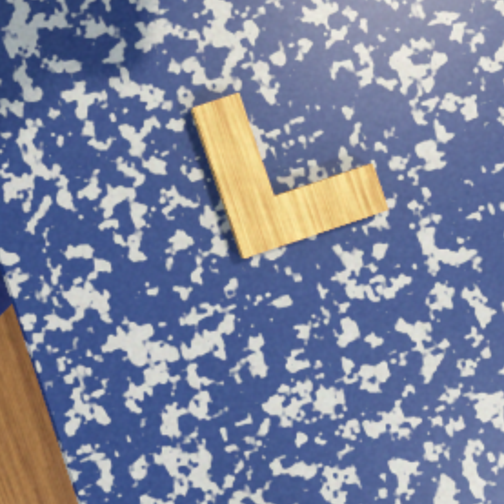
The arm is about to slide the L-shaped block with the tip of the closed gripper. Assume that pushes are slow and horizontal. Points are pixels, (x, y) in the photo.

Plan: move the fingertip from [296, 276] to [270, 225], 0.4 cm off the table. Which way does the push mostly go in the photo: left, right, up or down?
up

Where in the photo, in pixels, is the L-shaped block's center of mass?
[275, 186]

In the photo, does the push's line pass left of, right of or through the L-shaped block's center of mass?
Left of it

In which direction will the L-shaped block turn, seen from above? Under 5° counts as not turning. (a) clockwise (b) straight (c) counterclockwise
a
